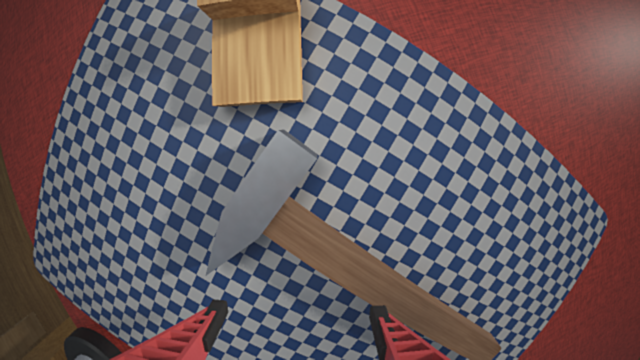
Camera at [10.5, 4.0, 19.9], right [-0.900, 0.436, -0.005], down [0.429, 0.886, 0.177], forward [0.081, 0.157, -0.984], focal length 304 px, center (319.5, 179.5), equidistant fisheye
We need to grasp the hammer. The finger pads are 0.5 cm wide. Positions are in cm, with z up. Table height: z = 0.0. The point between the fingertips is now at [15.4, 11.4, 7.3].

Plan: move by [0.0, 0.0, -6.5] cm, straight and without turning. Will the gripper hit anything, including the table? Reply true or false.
true
